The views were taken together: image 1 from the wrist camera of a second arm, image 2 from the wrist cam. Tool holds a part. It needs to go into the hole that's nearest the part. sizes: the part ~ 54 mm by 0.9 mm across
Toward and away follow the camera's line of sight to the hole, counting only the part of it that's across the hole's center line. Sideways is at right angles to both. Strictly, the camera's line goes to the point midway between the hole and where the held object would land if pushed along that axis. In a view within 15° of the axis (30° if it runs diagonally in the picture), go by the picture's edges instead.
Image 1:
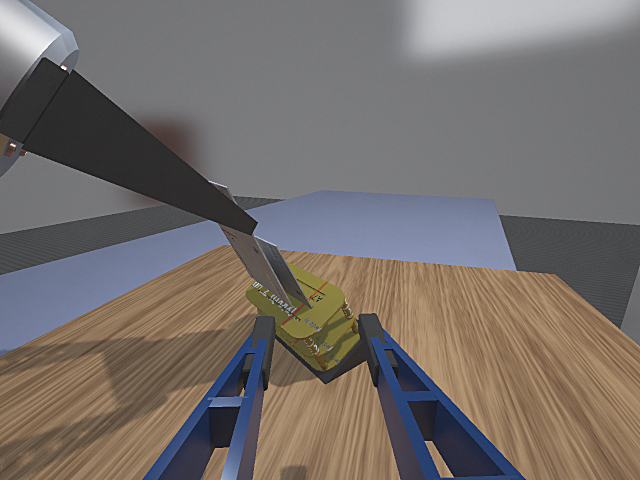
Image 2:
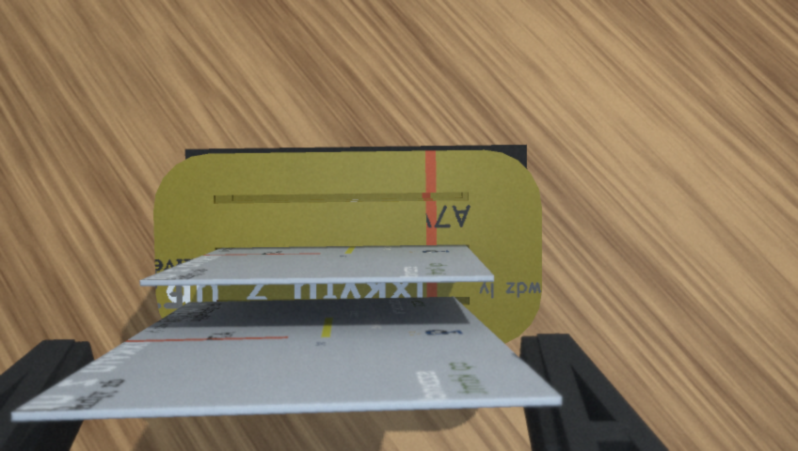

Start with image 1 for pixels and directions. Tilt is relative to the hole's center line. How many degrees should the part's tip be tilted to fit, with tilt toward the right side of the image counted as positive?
2°
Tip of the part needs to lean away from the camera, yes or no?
No
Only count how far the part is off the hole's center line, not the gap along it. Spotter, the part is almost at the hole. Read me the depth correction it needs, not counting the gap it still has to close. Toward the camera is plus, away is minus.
+3.7 mm
